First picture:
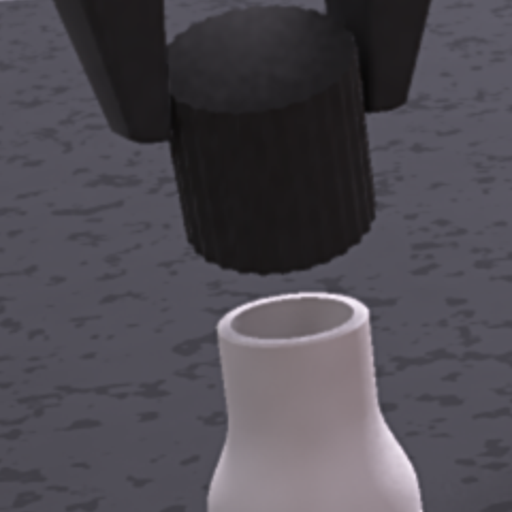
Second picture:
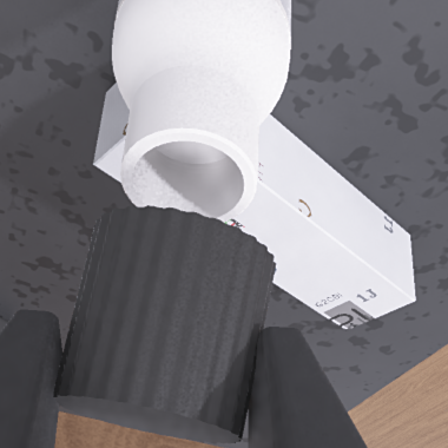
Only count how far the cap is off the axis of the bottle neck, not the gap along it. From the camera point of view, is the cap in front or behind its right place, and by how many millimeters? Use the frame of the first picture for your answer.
Behind, 2.0 mm
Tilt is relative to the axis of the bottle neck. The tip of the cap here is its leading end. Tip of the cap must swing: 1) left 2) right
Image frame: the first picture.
1
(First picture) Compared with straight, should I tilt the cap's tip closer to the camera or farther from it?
Closer to the camera.
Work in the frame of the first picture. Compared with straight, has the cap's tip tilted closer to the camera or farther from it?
Farther from the camera.
